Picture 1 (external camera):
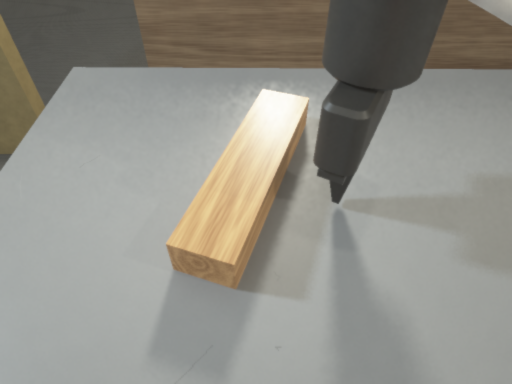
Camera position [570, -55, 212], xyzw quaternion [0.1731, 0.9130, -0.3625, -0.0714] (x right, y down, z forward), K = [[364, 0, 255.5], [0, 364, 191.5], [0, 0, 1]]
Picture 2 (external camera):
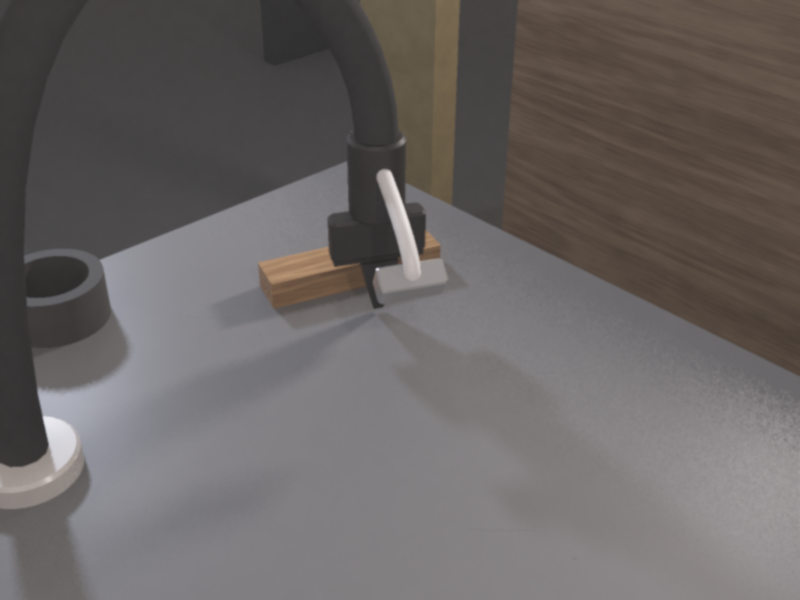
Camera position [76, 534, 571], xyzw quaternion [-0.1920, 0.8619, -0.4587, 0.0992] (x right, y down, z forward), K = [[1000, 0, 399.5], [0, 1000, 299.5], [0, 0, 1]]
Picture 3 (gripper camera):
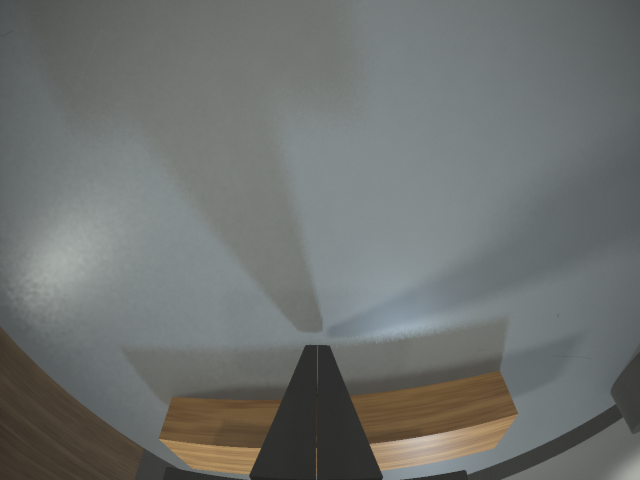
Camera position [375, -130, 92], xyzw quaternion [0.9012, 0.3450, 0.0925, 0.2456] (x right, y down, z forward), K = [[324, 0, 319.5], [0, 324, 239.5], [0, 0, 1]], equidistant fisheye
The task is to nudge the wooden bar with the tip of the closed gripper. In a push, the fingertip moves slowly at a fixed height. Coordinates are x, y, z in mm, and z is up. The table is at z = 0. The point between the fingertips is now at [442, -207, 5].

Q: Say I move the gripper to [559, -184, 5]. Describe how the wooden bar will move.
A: It slides, and turns clockwise by about 15° (seen from above).

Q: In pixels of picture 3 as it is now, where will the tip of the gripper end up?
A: [489, 402]

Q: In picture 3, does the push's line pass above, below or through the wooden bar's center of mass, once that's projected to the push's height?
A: Above it

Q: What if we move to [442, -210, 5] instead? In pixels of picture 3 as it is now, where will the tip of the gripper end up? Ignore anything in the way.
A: [313, 351]

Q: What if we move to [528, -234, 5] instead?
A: [395, 426]

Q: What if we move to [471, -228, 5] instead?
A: [334, 393]

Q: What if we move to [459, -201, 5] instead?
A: [357, 357]

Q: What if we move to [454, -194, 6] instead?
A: [360, 347]

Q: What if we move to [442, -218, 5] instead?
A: [300, 360]
